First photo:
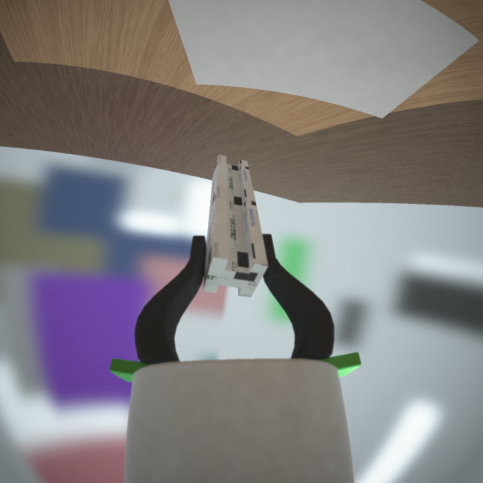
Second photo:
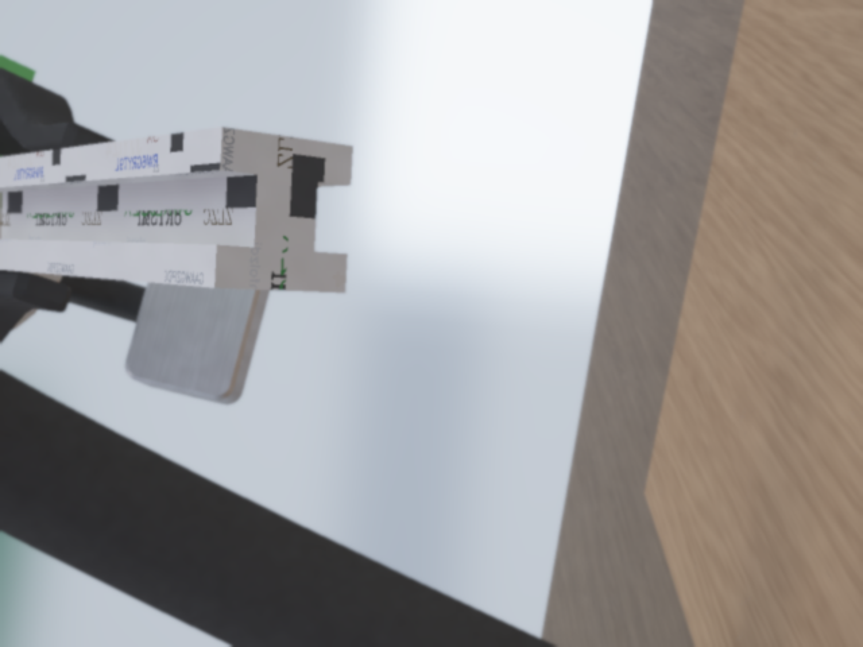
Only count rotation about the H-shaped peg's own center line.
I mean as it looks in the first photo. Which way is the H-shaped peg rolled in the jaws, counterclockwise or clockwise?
clockwise

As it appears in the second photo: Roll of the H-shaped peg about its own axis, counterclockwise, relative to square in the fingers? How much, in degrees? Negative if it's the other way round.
16

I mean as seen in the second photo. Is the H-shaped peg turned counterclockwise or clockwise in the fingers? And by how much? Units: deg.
16 degrees counterclockwise
